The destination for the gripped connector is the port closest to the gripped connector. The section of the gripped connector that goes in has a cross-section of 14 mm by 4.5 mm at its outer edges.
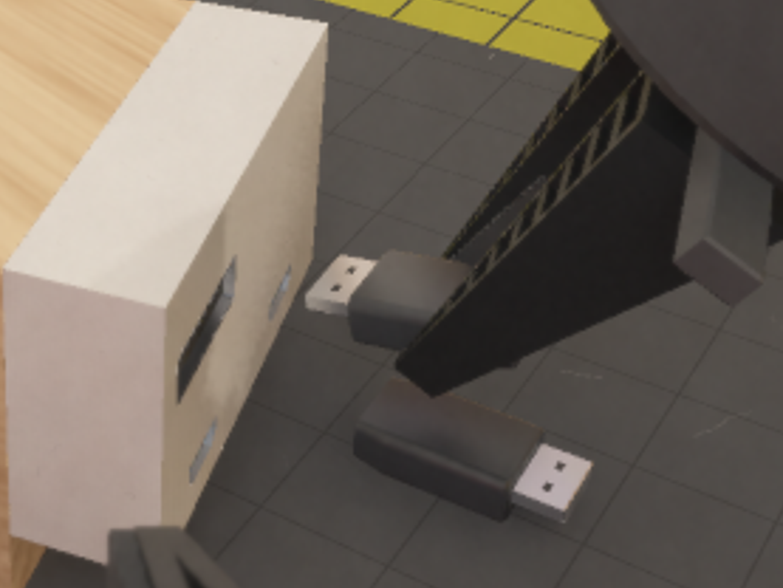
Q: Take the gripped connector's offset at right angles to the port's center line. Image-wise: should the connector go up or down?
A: Down
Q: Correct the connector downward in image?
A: Yes
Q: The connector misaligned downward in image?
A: No
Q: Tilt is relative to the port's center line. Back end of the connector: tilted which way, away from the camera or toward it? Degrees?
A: Toward the camera, 15°
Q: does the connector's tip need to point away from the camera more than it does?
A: no
